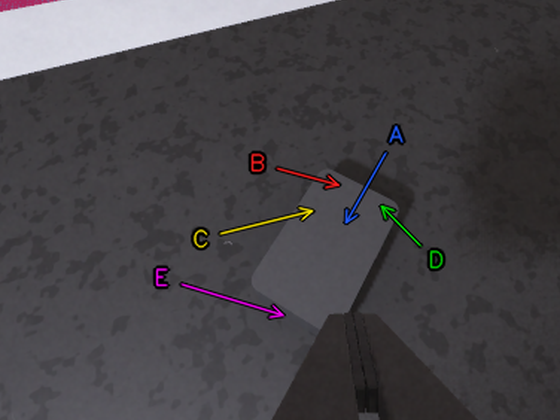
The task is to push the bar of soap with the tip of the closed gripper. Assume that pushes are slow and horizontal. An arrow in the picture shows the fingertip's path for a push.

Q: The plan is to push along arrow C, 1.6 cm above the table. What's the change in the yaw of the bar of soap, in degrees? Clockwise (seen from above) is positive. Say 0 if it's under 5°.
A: 21
